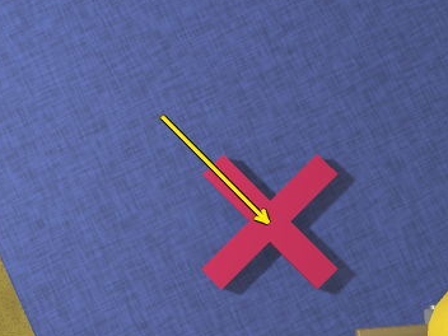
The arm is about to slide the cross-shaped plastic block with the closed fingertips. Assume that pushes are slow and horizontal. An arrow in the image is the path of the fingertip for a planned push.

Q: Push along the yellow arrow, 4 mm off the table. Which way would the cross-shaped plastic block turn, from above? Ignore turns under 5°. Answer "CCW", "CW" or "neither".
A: neither
